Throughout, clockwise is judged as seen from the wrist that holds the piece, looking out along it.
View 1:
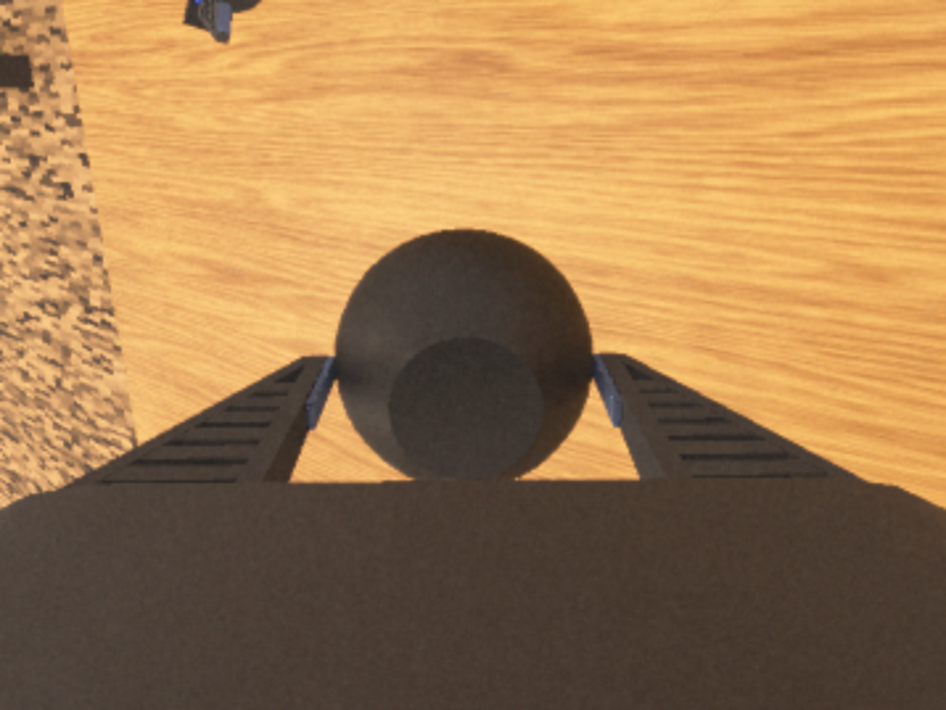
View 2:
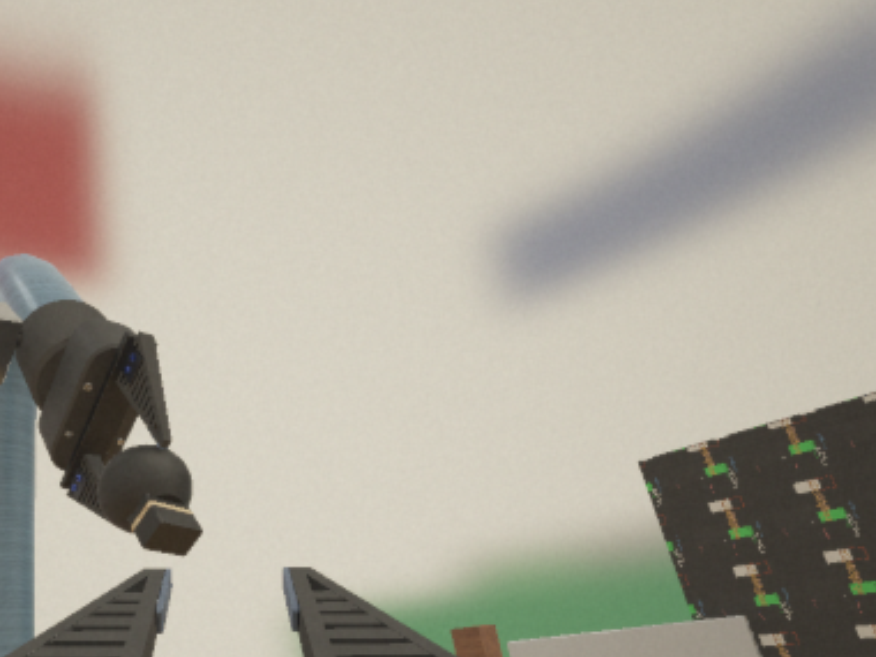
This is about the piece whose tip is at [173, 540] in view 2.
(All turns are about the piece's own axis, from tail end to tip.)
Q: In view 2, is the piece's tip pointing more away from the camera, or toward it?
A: Toward
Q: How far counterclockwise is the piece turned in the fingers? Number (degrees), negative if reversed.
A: 8
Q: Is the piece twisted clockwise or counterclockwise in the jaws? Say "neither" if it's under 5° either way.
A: Counterclockwise
